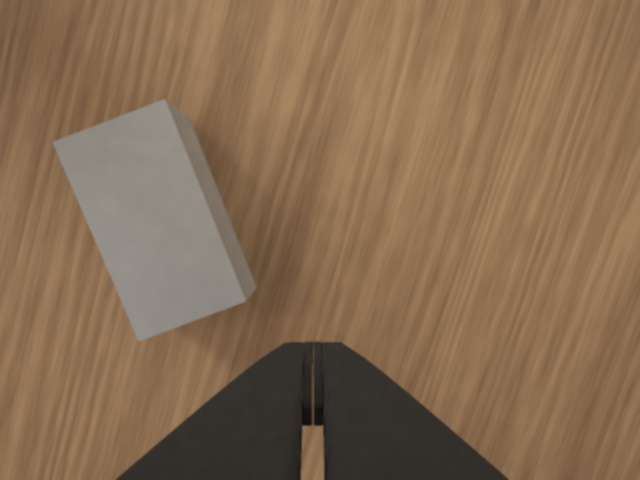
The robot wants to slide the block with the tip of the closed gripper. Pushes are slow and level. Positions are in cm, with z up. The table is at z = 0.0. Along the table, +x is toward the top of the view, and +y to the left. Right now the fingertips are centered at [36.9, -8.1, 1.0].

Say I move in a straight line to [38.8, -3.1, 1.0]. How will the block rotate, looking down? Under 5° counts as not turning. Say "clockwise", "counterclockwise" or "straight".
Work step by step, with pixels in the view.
The push goes from [313, 349] to [131, 281].
In the view, it goes mostly left.
The center of mass is at [165, 222].
The push's line passes below the center of mass.
Pushing left, below the center of mass, turns it clockwise.
Answer: clockwise
